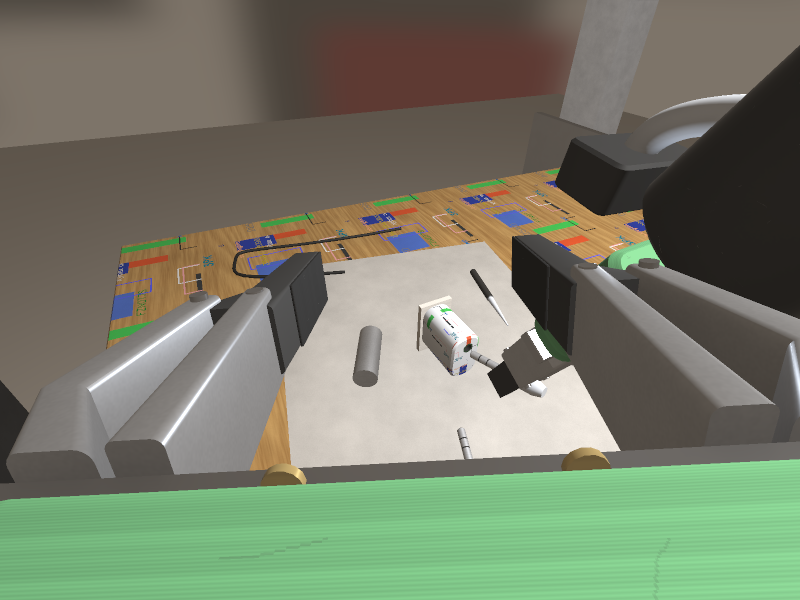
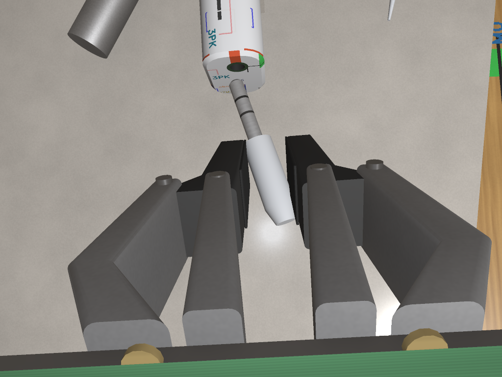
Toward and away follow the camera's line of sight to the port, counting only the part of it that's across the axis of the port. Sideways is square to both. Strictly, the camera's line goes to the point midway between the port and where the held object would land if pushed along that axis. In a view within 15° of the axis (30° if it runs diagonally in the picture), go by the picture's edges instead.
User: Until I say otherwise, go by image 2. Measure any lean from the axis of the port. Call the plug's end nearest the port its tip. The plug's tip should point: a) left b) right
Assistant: b
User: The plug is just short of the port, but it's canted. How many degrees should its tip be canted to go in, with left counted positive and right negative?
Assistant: -15°
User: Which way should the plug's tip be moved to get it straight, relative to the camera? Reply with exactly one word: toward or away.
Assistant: toward
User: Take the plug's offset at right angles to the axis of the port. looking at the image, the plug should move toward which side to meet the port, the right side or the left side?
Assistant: the right side
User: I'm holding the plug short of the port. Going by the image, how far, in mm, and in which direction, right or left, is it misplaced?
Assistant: 1.4 mm, left
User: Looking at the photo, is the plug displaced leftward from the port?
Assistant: Yes
